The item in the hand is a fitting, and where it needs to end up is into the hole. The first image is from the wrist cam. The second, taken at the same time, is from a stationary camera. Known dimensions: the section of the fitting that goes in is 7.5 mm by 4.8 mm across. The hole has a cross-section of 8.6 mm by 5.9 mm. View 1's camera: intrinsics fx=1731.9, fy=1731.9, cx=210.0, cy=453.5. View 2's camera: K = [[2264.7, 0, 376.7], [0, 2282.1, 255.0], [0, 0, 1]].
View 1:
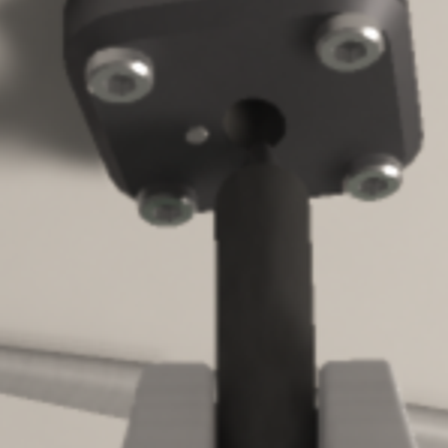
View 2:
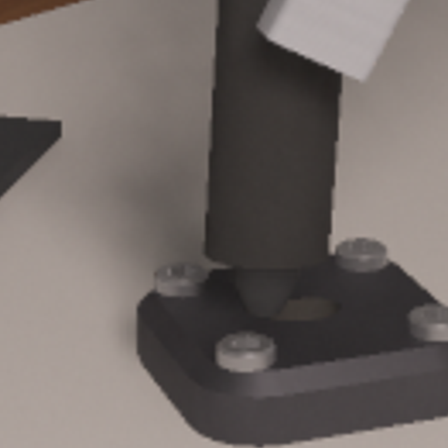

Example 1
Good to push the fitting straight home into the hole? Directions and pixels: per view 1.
No. Swing the fitting's tail end 4° further from the camera, pivoting on its leading end. Twist it 9° anticlockwise, as seen from its tail end. Shift the fitting 5 mm nearer to the camera. Then push it straight in.

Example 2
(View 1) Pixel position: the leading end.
(261, 154)

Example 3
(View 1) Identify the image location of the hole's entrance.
(255, 125)

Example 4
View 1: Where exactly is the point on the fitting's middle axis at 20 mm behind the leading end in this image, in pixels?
(264, 326)

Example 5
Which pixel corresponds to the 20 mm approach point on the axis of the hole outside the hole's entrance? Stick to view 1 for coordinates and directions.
(266, 307)

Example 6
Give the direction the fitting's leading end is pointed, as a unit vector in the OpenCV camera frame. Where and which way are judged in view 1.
[0.00, -0.87, 0.49]

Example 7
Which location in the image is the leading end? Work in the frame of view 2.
(262, 312)

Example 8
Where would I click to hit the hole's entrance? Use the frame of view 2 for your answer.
(302, 309)

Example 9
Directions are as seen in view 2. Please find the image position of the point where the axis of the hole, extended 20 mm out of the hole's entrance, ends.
(304, 131)

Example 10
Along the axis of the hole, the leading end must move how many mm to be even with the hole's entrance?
0 mm

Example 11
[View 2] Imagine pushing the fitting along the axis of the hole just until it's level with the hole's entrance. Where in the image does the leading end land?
(262, 314)

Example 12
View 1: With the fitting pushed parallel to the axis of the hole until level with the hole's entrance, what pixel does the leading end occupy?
(261, 152)
